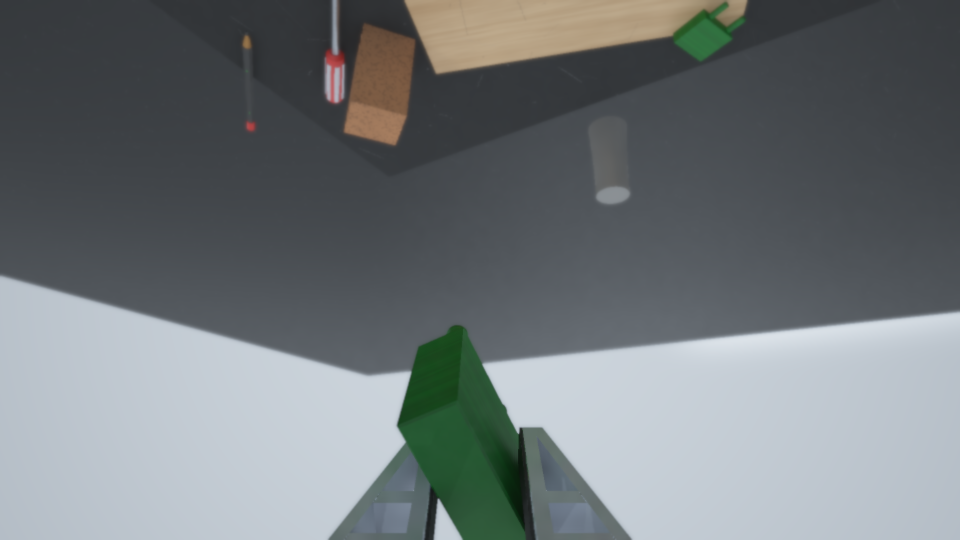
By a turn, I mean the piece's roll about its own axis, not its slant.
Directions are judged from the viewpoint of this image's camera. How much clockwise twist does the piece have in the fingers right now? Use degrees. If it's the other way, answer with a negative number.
-25.0

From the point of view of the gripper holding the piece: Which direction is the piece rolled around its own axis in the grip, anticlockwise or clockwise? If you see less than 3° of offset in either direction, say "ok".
Anticlockwise

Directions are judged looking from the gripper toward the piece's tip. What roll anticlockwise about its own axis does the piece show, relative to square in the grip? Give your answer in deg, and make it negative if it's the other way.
25.0

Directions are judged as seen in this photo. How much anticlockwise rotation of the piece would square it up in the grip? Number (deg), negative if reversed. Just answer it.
-25.0
